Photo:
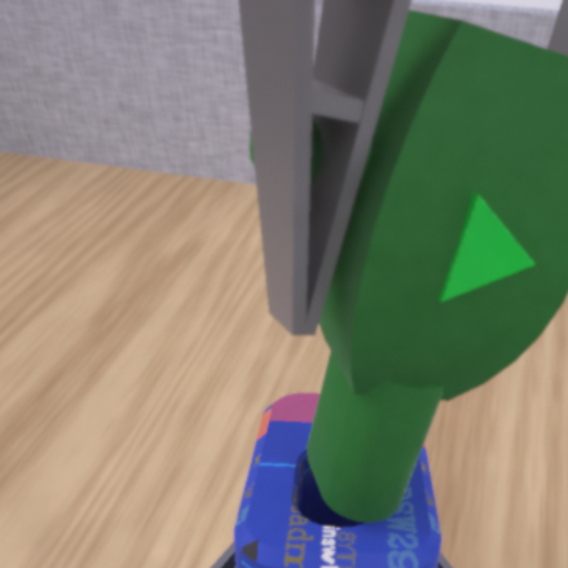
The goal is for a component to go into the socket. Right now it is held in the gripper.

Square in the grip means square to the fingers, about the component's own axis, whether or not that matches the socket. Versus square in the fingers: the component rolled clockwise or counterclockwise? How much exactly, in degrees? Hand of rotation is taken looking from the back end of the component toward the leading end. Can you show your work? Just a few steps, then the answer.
Across its leading end, its midline runs from (314, 477) to (384, 479)
Square in the fingers, that would run from (319, 484) to (380, 472)
So it's rolled about 16° clockwise
Final answer: clockwise, 16°

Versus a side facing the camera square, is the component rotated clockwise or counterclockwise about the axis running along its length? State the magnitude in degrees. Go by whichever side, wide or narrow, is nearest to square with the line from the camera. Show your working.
Across its leading end, its midline runs from (314, 477) to (384, 479)
Square to the camera, that would run from (314, 467) to (386, 489)
So it's rolled about 27° counterclockwise
Final answer: counterclockwise, 27°

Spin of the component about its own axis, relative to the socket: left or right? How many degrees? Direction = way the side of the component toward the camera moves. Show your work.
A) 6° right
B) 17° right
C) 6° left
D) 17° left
Across its leading end, its midline runs from (314, 477) to (384, 479)
Matched to the socket, that would run from (313, 470) to (386, 485)
So it's rolled about 17° right
Final answer: B

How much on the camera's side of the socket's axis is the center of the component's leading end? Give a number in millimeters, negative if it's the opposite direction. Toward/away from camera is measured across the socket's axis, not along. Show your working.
Leading end at (350, 478), socket at (338, 480)
Gap along the axis ≈ 1.5 mm
Pushed straight in, it lands at (350, 487)
Its miss has a component of 5.9 px towards the camera
Scale that way ≈ 4.04 px/mm
Offset = 5.9 / 4.04 = 1.5 mm
Final answer: 1.5

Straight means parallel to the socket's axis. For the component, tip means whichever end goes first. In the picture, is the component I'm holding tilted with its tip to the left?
Yes

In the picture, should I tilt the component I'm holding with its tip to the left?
No

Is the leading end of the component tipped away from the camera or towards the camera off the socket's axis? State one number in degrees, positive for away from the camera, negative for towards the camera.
1
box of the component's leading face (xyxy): [307, 440, 395, 522]
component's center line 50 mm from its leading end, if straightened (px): (376, 50)
